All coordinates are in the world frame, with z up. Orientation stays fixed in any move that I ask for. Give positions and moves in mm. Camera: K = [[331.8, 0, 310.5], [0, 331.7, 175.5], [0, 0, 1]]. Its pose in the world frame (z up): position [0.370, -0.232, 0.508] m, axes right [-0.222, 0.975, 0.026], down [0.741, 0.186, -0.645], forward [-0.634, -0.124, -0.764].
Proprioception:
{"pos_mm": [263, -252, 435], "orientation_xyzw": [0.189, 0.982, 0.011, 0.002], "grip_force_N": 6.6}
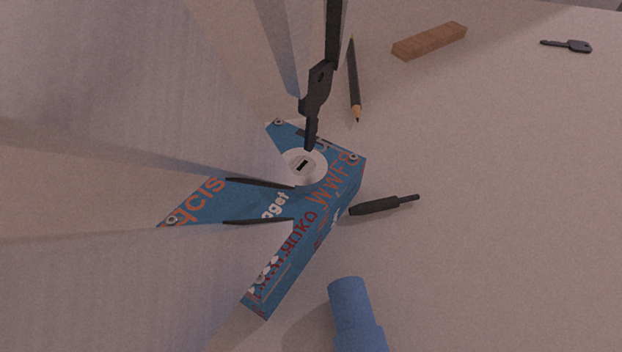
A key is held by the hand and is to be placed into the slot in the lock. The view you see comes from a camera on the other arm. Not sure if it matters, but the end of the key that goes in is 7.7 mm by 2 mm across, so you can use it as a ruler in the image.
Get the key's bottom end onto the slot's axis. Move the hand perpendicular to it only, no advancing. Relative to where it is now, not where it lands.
[1, -3, 0]

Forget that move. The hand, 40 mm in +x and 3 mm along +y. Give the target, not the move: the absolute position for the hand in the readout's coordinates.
[303, -249, 435]

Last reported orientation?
[0.189, 0.982, 0.011, 0.002]
